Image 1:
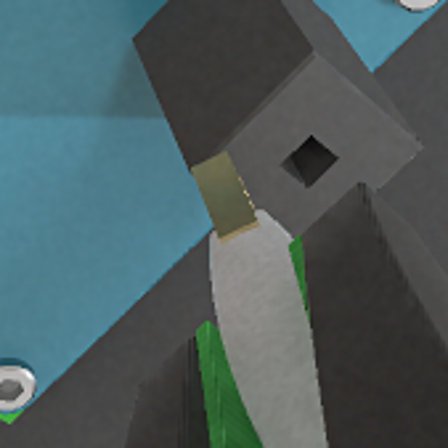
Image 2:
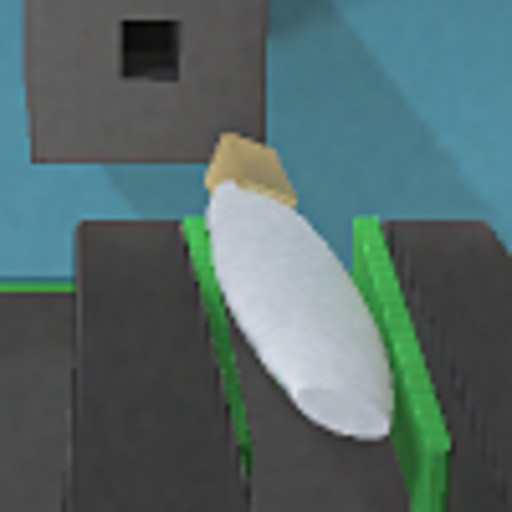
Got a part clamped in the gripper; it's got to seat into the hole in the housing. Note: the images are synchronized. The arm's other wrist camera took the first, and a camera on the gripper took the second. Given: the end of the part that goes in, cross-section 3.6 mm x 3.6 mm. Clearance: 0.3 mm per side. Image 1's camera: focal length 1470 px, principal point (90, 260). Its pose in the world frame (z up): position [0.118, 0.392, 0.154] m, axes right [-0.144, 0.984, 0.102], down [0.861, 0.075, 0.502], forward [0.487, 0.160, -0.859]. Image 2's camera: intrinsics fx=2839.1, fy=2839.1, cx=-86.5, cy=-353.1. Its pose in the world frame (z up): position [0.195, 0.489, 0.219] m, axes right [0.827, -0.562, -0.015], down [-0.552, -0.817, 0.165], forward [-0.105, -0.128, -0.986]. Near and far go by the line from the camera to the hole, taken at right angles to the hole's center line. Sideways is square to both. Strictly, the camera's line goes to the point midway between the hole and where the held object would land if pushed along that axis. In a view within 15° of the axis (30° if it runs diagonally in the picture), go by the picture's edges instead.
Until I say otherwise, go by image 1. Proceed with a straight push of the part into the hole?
Not yet. Turn the part 22° anticlockwise, as seen from its tail end. Move the part 8 mm to the right and 5 mm further from the camera. Then push it straight in.

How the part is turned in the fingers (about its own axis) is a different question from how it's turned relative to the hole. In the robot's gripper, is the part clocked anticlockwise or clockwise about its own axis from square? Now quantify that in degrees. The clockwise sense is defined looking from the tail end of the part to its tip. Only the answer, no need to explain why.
Clockwise, 22°
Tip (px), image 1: (215, 173)
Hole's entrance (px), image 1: (309, 162)
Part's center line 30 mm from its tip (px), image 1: (302, 377)
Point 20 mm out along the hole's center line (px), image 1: (378, 282)
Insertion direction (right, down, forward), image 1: [-0.16, -0.54, 0.82]
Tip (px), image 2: (239, 163)
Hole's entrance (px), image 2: (150, 50)
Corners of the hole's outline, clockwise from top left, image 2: (120, 21), (180, 21), (180, 80), (119, 80)
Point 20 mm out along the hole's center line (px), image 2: (172, 126)
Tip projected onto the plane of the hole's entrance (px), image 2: (236, 156)
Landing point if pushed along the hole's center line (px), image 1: (211, 164)

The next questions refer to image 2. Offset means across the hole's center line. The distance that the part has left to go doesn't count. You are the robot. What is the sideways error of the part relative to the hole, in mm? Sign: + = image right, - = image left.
+6 mm

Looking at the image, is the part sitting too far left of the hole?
No

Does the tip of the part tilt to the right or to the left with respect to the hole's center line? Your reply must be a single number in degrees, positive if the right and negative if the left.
-1
